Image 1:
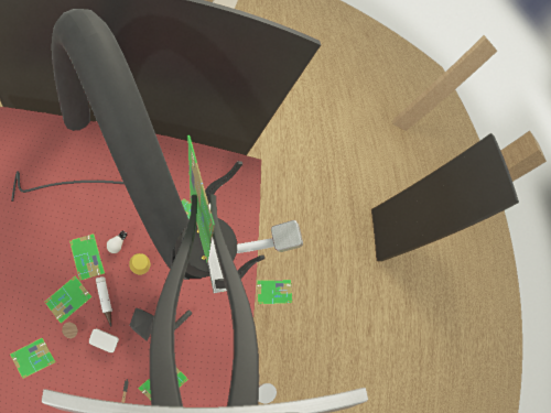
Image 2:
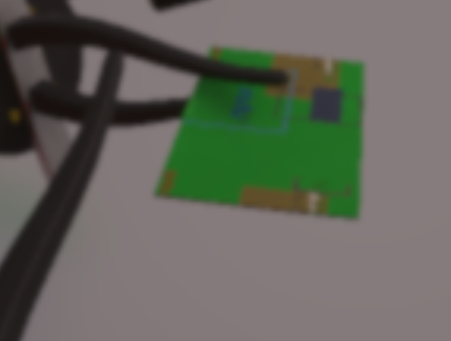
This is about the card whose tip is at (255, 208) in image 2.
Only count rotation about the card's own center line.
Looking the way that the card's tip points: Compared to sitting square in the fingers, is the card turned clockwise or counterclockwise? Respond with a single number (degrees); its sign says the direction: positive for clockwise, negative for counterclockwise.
-15
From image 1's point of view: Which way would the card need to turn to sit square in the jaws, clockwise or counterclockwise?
Clockwise
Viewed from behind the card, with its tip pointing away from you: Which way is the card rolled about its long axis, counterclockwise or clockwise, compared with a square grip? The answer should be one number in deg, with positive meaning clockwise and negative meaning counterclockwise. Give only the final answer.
-15
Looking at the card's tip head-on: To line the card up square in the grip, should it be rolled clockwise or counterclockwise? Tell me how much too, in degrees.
Counterclockwise, 15°
